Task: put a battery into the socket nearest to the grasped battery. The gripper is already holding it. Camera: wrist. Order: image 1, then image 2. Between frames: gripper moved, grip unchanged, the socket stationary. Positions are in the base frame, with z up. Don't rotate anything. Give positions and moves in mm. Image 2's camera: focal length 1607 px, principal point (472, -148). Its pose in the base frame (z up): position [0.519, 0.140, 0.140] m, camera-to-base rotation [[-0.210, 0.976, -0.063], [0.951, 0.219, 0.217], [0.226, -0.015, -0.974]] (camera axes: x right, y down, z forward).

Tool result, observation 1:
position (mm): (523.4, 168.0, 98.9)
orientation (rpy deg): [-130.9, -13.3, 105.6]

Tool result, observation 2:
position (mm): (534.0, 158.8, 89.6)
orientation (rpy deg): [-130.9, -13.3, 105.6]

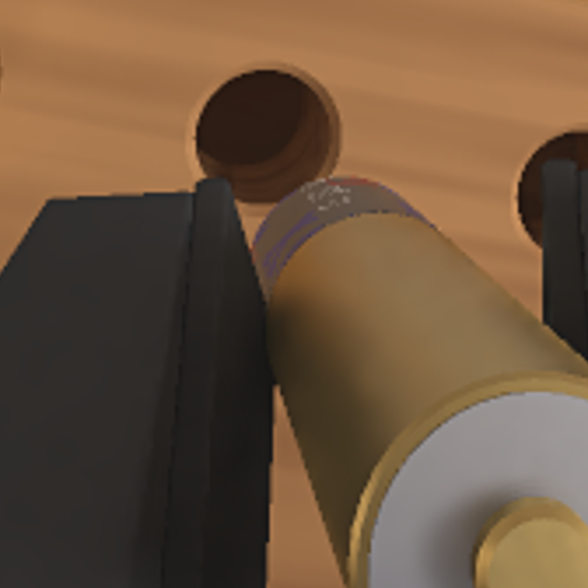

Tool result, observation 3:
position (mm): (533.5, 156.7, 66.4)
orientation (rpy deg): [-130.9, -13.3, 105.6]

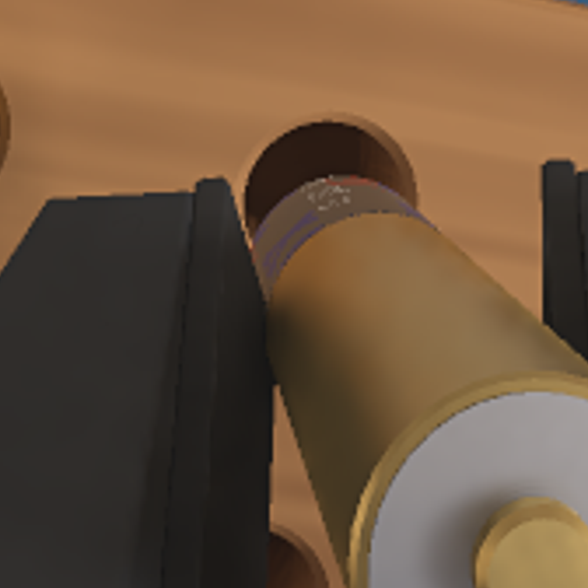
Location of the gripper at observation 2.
(534.0, 158.8, 89.6)
